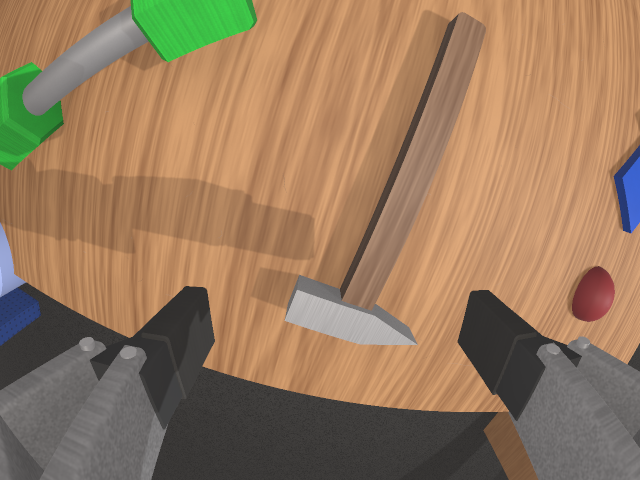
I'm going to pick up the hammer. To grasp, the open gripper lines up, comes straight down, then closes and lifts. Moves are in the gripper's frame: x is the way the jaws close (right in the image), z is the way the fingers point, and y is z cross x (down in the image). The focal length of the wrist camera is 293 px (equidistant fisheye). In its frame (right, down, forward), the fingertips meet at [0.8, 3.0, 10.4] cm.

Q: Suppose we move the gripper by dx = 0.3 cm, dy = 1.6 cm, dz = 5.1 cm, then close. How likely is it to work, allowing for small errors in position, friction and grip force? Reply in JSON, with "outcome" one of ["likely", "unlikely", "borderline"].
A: {"outcome": "borderline"}

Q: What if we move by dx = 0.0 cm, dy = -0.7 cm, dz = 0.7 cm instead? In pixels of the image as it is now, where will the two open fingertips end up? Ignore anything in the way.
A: [215, 292] and [459, 295]

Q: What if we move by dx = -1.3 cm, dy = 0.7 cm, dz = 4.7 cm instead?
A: [218, 281] and [401, 286]
